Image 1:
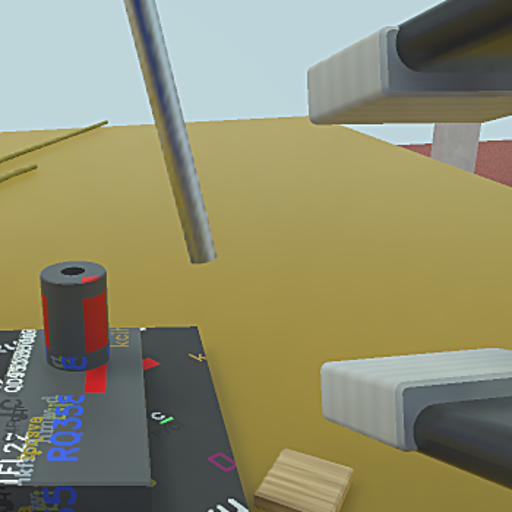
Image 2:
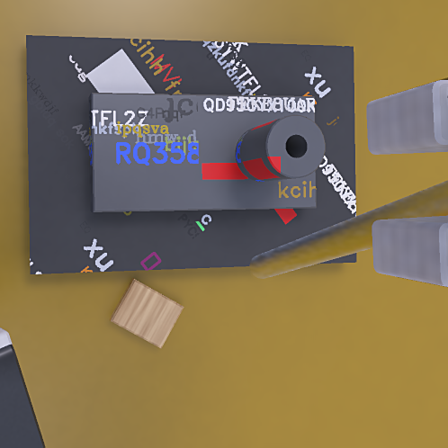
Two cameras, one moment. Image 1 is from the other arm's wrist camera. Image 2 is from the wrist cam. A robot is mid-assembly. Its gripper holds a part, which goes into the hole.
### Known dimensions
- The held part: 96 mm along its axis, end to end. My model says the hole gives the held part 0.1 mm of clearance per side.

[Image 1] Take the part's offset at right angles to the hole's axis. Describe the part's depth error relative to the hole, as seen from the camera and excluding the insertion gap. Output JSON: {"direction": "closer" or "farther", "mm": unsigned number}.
{"direction": "closer", "mm": 14}
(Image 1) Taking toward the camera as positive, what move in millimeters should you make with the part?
-14 mm
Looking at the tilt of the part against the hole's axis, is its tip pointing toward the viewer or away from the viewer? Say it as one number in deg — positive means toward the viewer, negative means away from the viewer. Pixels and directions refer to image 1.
0.5
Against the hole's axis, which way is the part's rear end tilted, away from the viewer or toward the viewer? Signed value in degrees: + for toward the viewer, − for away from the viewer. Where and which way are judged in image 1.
-0.5
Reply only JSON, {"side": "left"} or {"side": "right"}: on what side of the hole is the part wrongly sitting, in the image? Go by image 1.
{"side": "right"}
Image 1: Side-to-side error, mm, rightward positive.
34 mm
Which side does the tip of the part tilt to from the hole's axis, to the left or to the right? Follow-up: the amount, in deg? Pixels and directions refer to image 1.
13.5° right
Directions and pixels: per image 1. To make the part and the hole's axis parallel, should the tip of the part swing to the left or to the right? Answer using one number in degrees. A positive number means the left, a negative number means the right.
13.5
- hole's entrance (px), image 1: (72, 271)
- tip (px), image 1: (203, 258)
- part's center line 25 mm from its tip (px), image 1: (179, 160)
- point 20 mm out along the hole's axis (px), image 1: (68, 200)
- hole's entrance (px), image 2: (296, 146)
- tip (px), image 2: (261, 266)
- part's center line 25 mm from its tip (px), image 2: (302, 252)
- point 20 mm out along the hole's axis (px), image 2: (331, 138)
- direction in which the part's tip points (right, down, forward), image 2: [-0.18, 0.23, 0.96]
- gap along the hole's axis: 7 mm
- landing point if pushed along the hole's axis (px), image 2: (251, 264)
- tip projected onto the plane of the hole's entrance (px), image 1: (203, 286)
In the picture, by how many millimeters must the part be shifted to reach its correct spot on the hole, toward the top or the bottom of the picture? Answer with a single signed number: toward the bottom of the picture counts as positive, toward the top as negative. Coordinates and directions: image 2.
-34 mm
